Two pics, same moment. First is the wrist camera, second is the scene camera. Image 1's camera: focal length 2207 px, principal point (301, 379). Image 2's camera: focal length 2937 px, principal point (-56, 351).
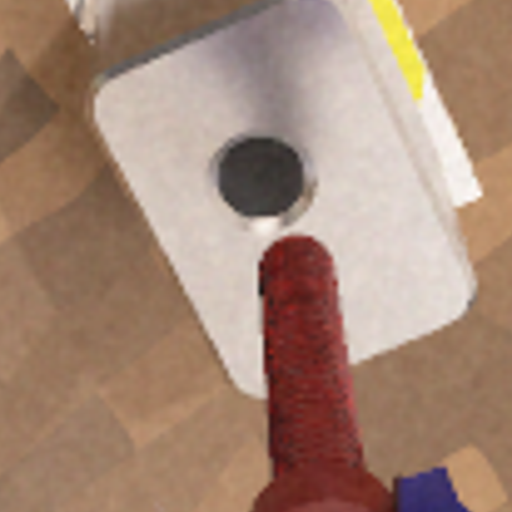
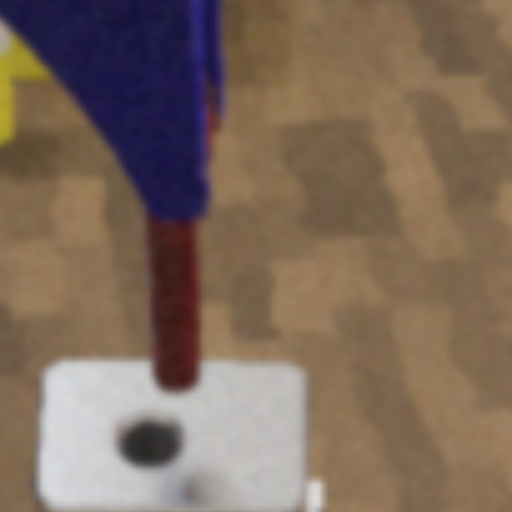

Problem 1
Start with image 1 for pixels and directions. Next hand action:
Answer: Shift the gripped bolt 2.1 mm left and 2.9 mm closer to the camera. Then push it straight in.
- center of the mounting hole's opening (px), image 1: (261, 182)
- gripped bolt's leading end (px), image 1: (296, 268)
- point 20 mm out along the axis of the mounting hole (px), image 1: (269, 284)
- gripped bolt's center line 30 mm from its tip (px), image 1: (316, 456)
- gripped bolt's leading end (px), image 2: (176, 376)
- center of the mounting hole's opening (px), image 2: (149, 439)
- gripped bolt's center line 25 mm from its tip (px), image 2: (171, 238)
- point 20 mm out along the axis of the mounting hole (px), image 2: (144, 335)
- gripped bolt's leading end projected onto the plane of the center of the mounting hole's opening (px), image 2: (178, 432)
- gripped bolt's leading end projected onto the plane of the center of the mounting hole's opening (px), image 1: (290, 213)
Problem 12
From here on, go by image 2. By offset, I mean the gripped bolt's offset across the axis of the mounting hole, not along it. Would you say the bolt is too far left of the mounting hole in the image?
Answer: No
